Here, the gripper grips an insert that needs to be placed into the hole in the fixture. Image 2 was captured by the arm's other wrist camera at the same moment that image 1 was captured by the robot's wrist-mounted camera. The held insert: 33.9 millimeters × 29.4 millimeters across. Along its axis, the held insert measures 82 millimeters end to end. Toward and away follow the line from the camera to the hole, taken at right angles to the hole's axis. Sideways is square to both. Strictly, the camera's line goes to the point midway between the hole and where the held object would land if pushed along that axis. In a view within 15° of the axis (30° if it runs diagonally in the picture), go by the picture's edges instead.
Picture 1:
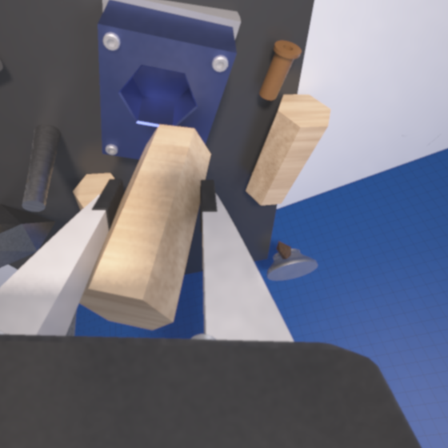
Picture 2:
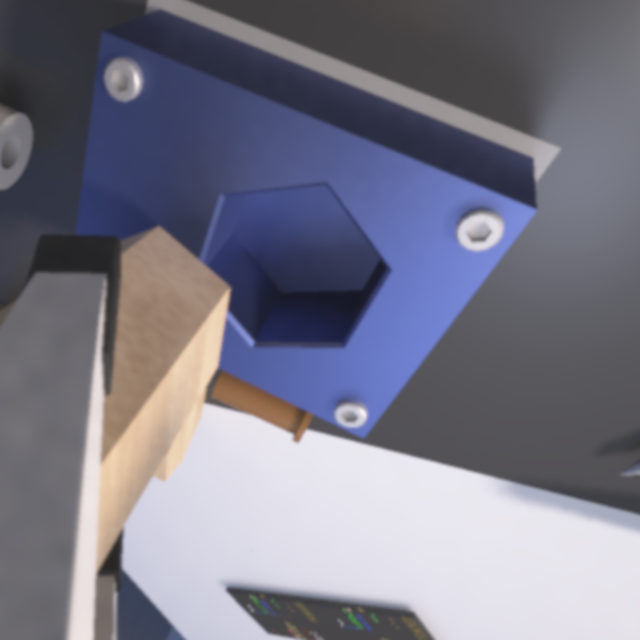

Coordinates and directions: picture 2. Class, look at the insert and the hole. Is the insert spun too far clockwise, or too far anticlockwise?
anticlockwise
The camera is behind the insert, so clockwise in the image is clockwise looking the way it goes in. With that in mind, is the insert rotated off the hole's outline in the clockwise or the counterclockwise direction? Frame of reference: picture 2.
It's rotated off in the counterclockwise direction.
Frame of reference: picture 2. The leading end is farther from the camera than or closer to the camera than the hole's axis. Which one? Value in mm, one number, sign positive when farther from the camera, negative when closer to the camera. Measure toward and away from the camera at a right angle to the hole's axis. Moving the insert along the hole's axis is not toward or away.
+17.4
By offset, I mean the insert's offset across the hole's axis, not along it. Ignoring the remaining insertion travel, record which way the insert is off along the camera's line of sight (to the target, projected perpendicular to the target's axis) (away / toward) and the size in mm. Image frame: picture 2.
Away, 17.4 mm
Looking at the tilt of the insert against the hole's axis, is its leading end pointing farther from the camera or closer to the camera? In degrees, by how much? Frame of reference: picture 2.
11° farther
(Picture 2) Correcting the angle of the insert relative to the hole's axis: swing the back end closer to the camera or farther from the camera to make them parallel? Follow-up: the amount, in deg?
11° farther
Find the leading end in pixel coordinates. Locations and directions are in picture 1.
(177, 149)
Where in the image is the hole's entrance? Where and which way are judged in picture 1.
(158, 100)
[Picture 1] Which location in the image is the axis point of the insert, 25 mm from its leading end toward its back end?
(165, 185)
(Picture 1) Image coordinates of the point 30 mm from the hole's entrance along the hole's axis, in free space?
(152, 144)
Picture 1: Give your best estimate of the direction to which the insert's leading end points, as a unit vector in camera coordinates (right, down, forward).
[0.20, -0.73, 0.65]
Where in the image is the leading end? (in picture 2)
(151, 311)
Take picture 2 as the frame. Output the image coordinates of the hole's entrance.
(284, 274)
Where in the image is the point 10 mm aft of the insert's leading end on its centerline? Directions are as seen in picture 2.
(132, 331)
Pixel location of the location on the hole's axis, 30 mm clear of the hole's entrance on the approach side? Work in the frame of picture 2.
(232, 366)
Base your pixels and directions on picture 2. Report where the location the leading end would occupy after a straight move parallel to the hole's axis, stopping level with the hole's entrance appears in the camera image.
(173, 285)
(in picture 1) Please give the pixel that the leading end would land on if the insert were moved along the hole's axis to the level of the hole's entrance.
(178, 135)
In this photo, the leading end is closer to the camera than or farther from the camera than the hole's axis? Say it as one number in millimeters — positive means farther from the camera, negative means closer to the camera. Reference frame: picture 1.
+21.1
